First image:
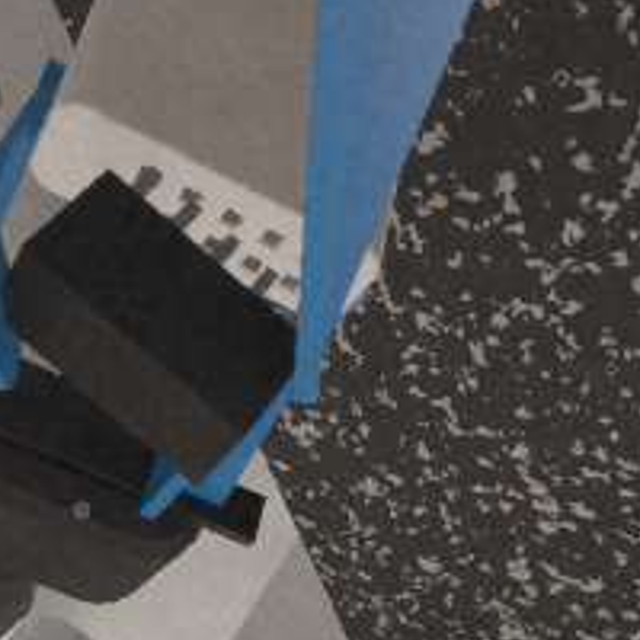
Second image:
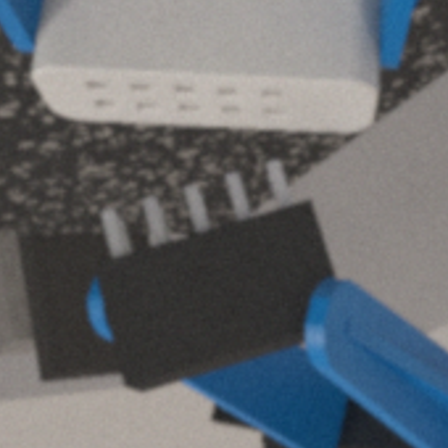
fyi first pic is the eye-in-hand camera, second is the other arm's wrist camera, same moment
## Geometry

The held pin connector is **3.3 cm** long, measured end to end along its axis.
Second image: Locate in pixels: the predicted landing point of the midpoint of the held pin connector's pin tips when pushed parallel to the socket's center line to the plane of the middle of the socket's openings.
(200, 123)
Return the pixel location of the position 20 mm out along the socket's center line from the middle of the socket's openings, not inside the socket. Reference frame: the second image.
(177, 202)
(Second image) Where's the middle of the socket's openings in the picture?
(187, 100)
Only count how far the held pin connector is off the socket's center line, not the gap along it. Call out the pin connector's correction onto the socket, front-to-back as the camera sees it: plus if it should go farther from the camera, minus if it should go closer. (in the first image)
+10.6 mm
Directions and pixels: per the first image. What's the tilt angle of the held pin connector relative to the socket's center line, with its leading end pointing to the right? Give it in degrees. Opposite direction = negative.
19
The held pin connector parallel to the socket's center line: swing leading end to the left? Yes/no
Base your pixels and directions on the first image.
Yes
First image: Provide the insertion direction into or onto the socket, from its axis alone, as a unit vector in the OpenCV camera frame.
[0.23, -0.87, 0.43]
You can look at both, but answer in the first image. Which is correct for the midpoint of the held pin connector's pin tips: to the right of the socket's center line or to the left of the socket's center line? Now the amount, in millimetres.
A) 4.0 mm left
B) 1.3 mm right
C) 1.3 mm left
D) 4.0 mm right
B
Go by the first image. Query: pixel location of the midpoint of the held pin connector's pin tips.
(221, 257)
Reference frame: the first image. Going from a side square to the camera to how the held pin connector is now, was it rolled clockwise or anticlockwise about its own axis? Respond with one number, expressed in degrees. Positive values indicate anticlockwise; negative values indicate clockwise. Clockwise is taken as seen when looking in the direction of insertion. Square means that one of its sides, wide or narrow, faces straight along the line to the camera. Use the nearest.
6
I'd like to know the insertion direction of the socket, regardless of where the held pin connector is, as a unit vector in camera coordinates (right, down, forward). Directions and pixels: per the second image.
[0.06, -0.95, 0.31]
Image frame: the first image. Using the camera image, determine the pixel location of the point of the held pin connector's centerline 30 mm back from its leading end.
(123, 362)
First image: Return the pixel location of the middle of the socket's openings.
(221, 232)
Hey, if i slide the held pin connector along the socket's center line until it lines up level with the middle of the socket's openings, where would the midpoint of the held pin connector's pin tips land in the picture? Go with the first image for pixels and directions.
(240, 192)
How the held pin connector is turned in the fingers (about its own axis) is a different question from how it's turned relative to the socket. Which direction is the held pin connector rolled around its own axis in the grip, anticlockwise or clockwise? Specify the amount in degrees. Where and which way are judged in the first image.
Clockwise, 29°
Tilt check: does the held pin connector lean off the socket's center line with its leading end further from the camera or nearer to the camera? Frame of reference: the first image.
Further
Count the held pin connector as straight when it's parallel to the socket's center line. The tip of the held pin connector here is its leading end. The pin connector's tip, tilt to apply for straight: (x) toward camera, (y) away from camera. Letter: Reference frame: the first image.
x
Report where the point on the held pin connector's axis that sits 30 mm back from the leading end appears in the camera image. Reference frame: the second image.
(236, 343)
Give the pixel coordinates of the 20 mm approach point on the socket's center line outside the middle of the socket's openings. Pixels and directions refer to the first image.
(195, 320)
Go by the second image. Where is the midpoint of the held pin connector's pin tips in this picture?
(193, 193)
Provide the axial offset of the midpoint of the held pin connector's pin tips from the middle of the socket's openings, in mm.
14.5 mm
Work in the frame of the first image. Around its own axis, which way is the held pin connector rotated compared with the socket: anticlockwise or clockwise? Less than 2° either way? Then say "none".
none
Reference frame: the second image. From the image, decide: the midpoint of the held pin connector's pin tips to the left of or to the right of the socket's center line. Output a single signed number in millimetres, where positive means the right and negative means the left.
2.7
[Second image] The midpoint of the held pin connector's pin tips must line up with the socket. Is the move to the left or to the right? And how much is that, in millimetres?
Left, 2.7 mm
